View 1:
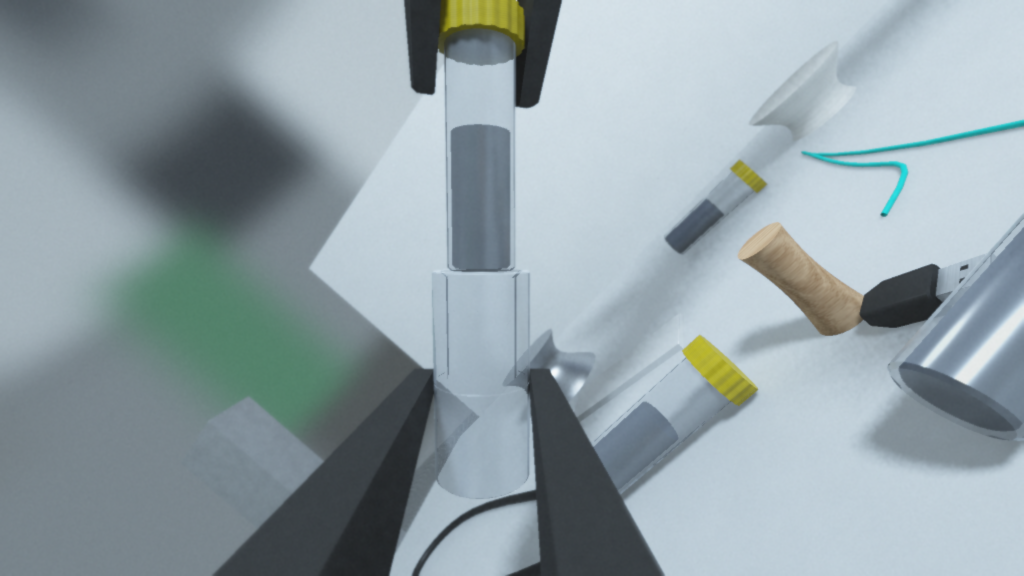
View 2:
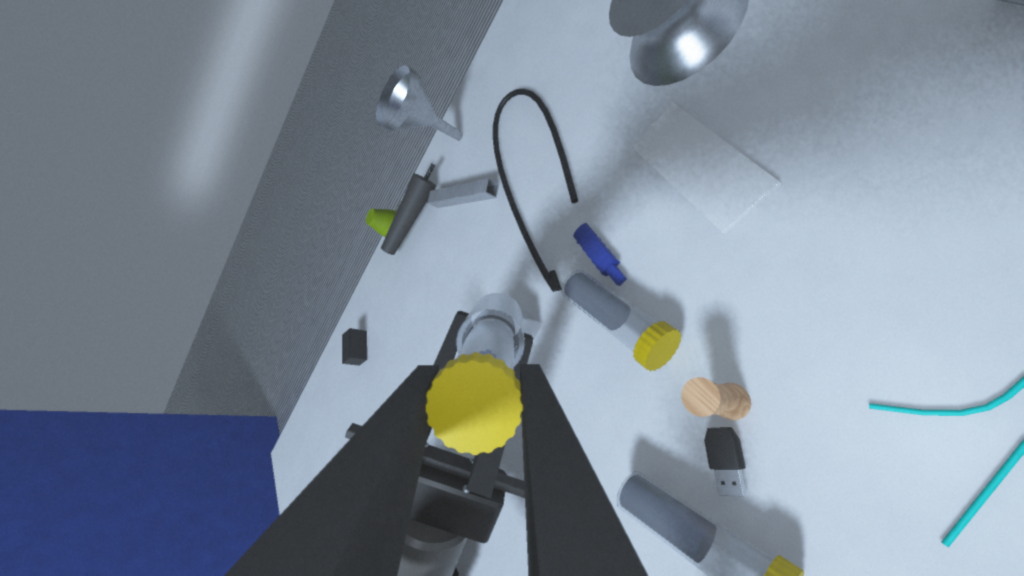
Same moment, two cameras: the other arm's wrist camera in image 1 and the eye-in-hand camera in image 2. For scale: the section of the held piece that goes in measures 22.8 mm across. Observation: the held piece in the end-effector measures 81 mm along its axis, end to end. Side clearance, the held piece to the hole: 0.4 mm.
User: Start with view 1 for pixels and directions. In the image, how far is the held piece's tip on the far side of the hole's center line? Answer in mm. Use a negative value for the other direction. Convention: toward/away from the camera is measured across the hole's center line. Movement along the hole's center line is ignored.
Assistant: -0.3
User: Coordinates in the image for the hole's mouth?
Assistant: [481, 270]
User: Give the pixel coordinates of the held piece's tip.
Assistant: [481, 270]
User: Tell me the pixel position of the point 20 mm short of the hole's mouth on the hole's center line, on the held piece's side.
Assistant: [480, 210]
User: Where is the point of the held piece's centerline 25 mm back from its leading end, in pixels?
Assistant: [480, 194]
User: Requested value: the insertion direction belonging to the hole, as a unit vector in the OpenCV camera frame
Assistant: [0.00, 1.00, 0.09]
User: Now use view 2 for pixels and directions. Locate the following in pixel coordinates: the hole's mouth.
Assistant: [490, 343]
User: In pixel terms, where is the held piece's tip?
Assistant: [490, 343]
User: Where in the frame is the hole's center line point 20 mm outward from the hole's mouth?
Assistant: [487, 353]
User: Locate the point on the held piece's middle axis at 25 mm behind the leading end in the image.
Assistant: [486, 357]
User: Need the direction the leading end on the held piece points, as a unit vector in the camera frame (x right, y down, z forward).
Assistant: [0.01, -0.10, 0.99]
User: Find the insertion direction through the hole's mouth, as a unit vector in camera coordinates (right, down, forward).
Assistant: [0.01, -0.10, 0.99]
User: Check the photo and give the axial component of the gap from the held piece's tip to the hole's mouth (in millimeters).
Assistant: 0.2
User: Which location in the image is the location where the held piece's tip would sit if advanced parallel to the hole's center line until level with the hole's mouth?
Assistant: [490, 343]
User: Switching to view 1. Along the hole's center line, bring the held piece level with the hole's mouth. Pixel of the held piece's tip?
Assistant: [481, 270]
